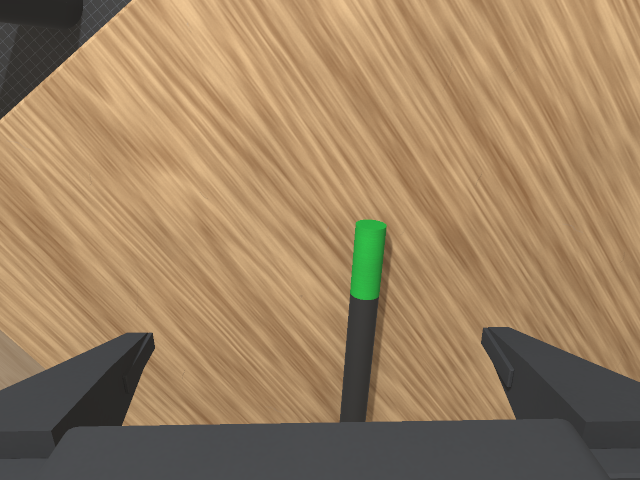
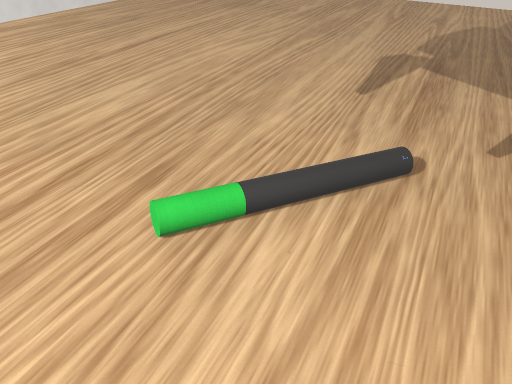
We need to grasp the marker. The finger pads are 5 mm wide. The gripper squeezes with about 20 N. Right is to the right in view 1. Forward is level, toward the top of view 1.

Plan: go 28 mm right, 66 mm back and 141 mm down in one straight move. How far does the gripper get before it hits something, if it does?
About 146 mm
